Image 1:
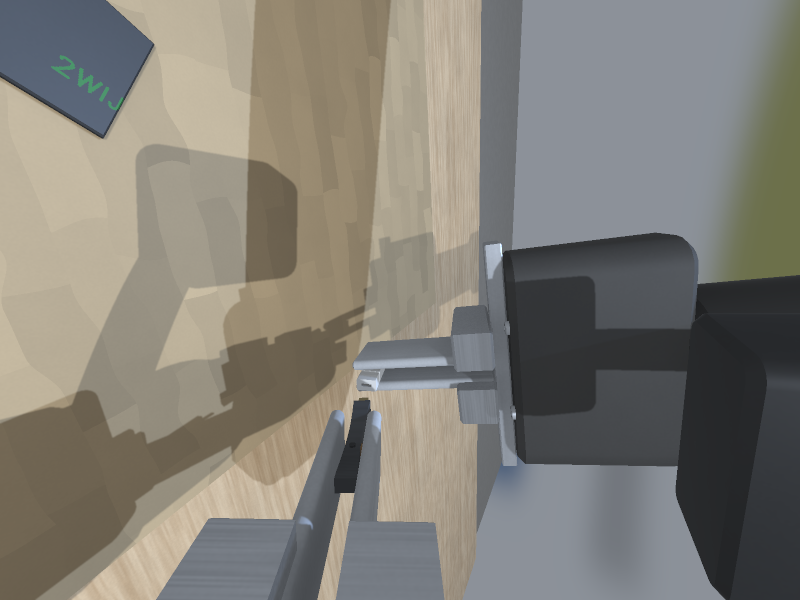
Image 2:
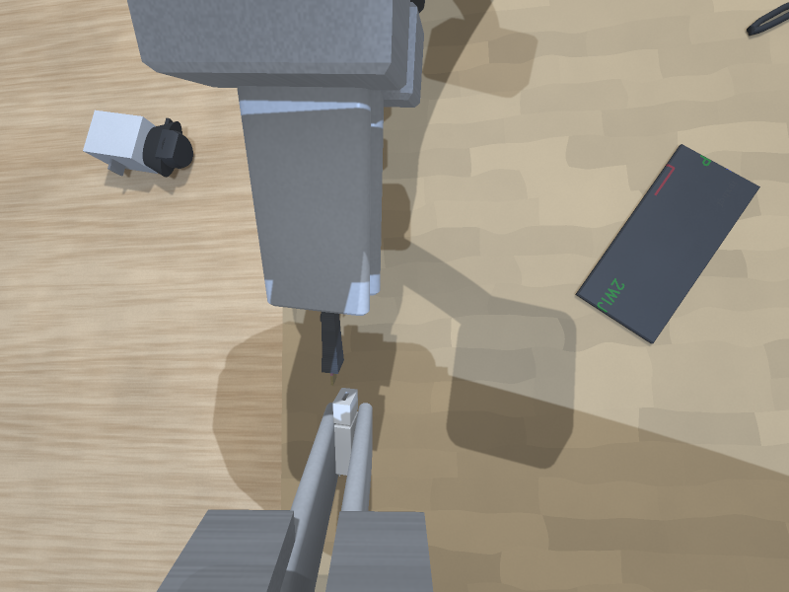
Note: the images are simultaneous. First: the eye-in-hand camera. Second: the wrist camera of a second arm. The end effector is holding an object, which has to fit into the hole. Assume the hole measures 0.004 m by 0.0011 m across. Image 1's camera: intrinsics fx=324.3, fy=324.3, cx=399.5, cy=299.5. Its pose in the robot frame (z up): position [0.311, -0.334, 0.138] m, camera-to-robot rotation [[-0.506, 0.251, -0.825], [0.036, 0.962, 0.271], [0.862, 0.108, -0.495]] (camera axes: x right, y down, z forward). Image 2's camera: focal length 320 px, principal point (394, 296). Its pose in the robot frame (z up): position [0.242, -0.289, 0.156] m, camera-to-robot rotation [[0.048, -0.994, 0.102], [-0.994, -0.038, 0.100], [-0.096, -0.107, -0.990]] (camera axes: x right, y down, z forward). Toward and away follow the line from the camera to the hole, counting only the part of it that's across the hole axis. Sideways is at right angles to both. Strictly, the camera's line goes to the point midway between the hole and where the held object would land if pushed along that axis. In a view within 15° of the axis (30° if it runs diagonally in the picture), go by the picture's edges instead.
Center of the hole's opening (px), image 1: (366, 385)
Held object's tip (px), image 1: (363, 398)
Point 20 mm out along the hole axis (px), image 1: (351, 416)
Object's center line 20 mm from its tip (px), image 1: (357, 431)
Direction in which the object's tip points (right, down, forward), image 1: [0.00, -0.23, 0.97]
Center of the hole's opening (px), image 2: (345, 396)
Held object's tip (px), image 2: (334, 381)
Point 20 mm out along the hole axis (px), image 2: (343, 327)
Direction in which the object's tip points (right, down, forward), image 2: [-0.04, 0.91, 0.42]
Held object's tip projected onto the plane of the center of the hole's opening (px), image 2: (334, 394)
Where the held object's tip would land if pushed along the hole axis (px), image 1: (366, 392)
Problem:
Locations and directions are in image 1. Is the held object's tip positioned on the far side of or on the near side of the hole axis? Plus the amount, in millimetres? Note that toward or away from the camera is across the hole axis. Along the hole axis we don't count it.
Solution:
Far side, 3 mm
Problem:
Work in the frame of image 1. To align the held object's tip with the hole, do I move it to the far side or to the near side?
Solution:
Near side
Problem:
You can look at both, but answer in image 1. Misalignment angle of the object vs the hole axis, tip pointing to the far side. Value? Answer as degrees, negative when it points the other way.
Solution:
+6
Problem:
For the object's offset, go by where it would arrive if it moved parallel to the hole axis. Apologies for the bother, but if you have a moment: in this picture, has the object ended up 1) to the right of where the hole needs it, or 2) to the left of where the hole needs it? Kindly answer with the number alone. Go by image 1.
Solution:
1
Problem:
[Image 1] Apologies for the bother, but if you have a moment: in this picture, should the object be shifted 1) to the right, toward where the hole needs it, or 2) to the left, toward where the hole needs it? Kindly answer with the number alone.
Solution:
2
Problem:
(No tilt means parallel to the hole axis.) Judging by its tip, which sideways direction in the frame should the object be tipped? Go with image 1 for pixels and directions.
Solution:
Right
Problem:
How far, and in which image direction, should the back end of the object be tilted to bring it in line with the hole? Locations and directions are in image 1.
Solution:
7° to the left
